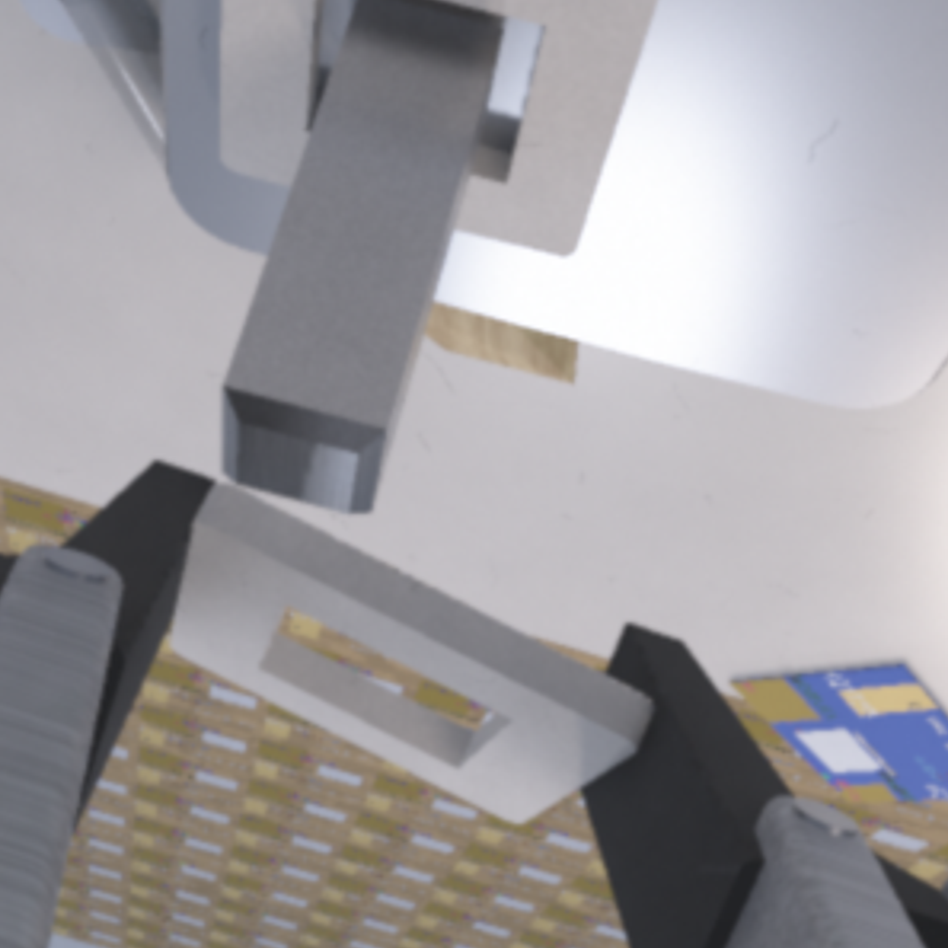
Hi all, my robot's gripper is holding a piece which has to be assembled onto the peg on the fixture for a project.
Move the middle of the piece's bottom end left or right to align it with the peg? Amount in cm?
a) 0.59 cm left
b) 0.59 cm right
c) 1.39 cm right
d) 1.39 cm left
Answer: d
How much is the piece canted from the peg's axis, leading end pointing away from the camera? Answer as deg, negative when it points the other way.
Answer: -7.1
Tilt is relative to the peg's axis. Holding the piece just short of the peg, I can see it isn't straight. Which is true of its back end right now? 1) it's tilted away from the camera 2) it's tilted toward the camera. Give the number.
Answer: 1
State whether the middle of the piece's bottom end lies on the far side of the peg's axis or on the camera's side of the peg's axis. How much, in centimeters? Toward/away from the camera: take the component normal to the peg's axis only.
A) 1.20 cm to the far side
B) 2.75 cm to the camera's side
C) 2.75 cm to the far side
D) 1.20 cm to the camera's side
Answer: A
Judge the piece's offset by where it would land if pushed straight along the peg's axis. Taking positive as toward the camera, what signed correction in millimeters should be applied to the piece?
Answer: +12.0 mm
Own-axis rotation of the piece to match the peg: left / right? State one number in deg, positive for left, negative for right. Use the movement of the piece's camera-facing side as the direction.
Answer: 7.2
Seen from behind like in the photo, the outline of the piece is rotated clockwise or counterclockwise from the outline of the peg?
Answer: clockwise
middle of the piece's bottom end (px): (396, 653)
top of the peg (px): (294, 469)
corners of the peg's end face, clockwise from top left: (237, 422), (357, 454), (348, 514), (236, 484)
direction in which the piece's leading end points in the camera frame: [0.42, -0.86, 0.29]
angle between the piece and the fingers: 57.4°
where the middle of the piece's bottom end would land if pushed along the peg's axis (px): (418, 570)
